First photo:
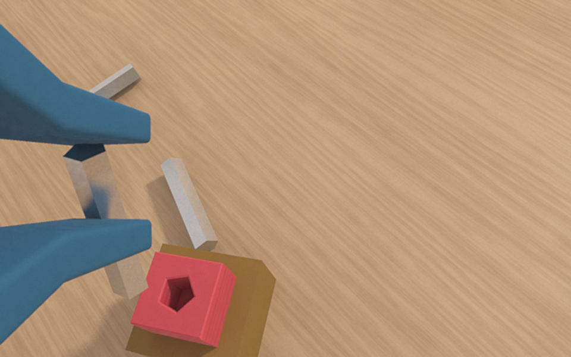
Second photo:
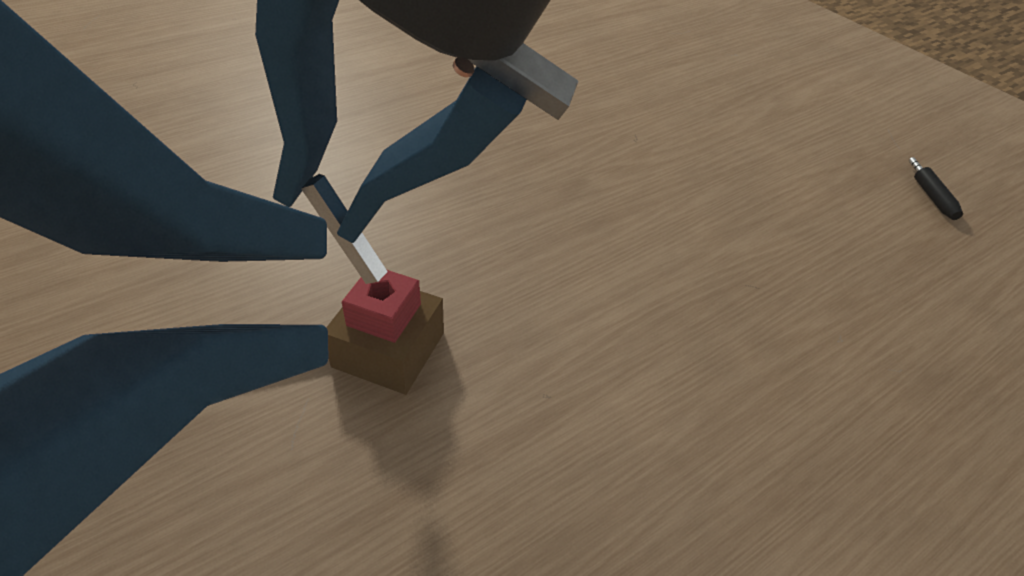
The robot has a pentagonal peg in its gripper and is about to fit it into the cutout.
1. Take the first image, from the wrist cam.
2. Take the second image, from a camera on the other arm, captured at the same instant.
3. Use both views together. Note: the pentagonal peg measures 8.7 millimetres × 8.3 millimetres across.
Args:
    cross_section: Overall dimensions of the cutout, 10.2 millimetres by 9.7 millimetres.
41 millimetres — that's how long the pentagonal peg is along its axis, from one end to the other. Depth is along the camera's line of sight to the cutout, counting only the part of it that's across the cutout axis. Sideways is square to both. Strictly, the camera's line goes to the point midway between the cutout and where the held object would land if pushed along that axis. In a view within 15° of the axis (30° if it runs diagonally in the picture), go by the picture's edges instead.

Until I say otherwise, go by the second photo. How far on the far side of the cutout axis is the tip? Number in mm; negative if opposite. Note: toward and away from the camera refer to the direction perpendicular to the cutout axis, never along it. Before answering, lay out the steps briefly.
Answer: The second photo: tip at [376, 276], cutout at [380, 289]
The first photo: tip at [131, 286], cutout at [176, 292]
Let g be the gap along the axis, d the offset away from the second photo's camera, and s the offset to the right in the second photo
s ≈ -1.0 mm
In the second photo it looks 5.1 mm out along the axis: 0.69 g + 0.72 d = 5.1
In the first photo it looks 10.5 mm out along the axis: 0.46 g - 0.53 d - 0.71 s = 10.5
Solving: g = 14.0 mm, d = -6.3 mm
Answer: -6.3
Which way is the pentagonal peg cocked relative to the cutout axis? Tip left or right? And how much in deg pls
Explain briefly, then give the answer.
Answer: Tip at [376, 276]
30 mm back along its center line: [330, 207]
If it were straight, that would be at [367, 210]
The difference has a component of 36.7 px left
At about 3.14 px/mm, that's 36.7 / 3.14 = 11.7 mm
Its rear end leans asin(11.7 / 30) = 23° that way, so its tip points right
Answer: right, 23°
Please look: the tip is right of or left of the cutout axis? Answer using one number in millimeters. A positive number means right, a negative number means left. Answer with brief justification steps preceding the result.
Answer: Tip at [376, 276], cutout at [380, 289]
Gap along the axis ≈ 13.9 mm
Pushed straight in, it lands at [379, 302]
Its miss has a component of 2.8 px left
Scale that way ≈ 2.73 px/mm
Offset = 2.8 / 2.73 = 1.0 mm
Answer: -1.0
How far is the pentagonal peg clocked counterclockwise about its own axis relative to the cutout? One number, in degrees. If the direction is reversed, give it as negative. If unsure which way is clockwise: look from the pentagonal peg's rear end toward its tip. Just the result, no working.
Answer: 7
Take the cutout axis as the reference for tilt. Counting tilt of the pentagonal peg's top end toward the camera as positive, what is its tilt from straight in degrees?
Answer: -18°
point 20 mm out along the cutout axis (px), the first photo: [144, 272]
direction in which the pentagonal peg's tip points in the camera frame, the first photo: [0.05, 0.82, 0.57]
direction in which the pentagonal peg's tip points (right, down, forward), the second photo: [0.40, 0.75, 0.53]
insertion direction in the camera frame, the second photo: [-0.05, 0.69, 0.72]
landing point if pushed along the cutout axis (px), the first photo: [154, 298]
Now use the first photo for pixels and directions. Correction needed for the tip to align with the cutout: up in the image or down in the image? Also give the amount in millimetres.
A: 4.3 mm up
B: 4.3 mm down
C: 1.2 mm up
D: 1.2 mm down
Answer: A
